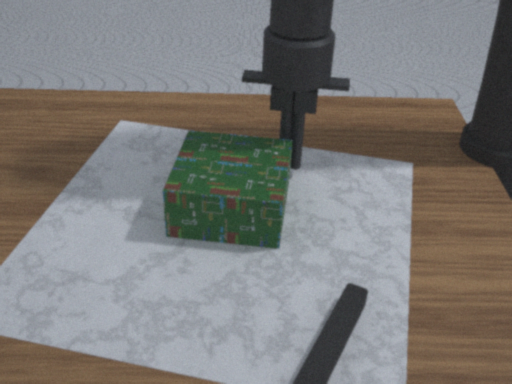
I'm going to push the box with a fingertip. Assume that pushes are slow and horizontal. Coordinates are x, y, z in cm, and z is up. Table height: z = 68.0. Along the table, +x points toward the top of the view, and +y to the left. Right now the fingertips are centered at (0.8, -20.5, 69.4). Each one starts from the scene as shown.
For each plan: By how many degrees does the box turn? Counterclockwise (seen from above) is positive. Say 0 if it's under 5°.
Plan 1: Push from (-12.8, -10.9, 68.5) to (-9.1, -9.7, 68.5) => -17
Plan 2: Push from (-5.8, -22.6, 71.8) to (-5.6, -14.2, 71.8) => 0
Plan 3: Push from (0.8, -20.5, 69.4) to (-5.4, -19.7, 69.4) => -29
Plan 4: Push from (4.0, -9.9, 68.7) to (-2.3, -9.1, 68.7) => 20
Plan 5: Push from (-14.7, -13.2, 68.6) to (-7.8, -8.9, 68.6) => -28
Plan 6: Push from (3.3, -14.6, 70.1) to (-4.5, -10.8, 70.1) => 29
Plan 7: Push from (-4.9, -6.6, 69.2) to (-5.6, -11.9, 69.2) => 0
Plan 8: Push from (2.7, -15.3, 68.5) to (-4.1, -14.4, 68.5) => 0
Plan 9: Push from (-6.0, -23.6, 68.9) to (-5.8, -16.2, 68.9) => 0
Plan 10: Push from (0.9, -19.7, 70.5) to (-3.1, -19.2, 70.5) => -16
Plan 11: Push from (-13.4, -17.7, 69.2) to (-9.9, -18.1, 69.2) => 13
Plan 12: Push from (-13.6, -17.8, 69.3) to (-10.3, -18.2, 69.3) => 12
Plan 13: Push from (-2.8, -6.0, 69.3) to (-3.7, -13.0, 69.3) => -14
